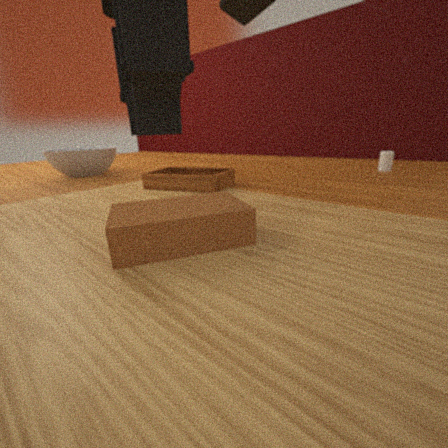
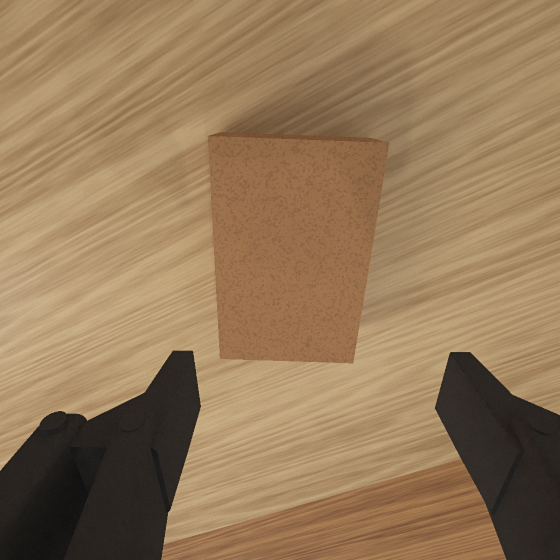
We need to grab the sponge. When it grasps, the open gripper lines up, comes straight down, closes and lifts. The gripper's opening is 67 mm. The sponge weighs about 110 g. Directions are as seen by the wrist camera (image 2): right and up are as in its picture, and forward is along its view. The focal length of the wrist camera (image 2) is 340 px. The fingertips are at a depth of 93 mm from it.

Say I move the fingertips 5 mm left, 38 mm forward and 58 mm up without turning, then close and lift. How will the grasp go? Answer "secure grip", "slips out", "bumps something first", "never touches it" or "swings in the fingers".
secure grip

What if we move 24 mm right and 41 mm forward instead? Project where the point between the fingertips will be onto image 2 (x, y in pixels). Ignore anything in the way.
(368, 350)

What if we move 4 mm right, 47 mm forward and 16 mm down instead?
(315, 386)

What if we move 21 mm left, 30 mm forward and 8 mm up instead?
(252, 334)

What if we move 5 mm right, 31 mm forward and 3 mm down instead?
(322, 362)
